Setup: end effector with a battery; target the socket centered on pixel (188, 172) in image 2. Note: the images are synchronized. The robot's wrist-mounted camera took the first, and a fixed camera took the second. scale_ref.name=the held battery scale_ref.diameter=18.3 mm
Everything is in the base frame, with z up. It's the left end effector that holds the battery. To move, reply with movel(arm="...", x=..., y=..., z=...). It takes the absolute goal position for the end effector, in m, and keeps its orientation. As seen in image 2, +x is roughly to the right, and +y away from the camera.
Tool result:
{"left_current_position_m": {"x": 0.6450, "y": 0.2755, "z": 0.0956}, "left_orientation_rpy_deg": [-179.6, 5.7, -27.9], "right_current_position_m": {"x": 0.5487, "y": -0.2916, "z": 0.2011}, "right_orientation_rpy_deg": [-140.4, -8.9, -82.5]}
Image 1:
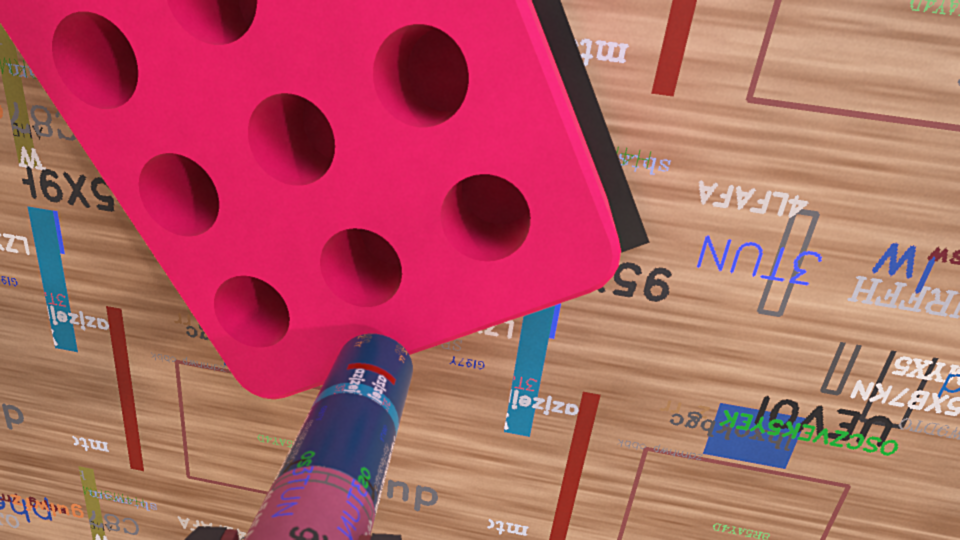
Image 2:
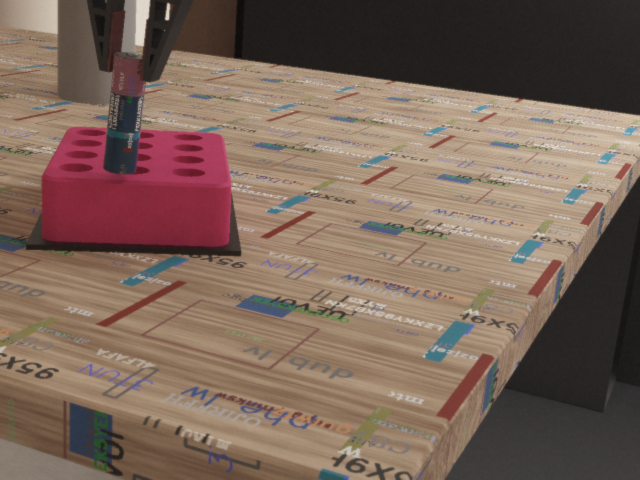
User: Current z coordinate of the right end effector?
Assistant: 0.2011 m
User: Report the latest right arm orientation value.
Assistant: [-140.4, -8.9, -82.5]
